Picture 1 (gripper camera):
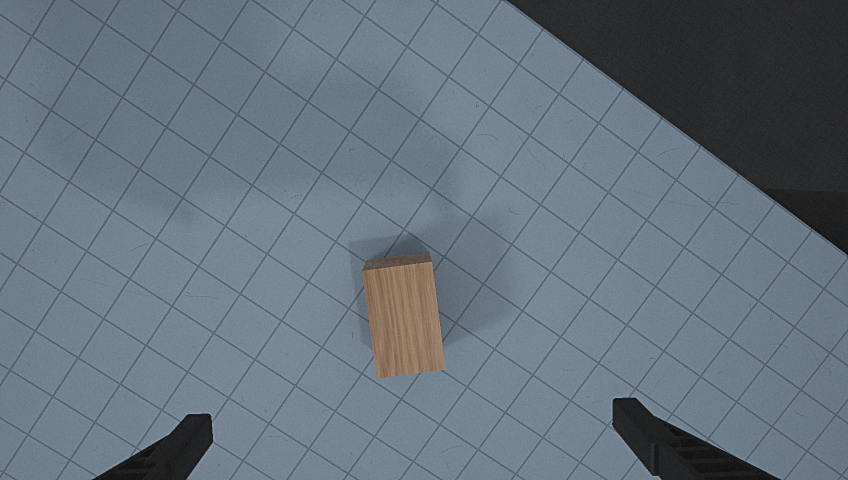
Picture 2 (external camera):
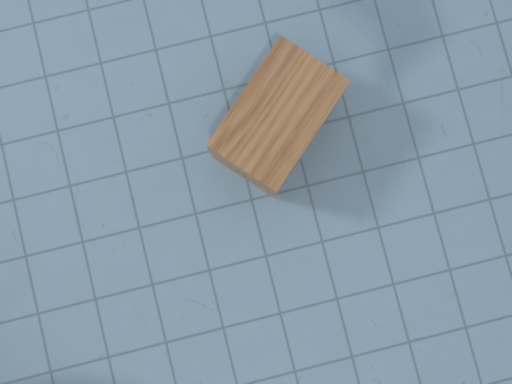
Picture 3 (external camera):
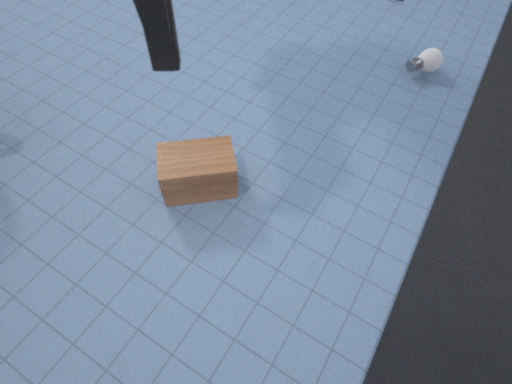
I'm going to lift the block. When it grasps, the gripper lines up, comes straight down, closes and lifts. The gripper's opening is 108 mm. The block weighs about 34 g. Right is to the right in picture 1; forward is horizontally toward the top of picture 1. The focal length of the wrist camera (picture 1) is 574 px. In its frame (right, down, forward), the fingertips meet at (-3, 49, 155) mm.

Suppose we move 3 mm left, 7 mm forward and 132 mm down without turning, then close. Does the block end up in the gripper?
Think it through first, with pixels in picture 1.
Open fingertips: (296, 297) and (513, 290)
Their height above the table: 17 mm
Way in: clear.
The fingers overlap it by 16 mm from their tips.
Width at the pads: 33 mm
Once gripped, the pads press on it about 5° from head-on.
Weight: about 34 g
Center of mass: (404, 312), 10 mm horizontally from the middle of where it's gripped
The pads can hold that.
Answer: Yes
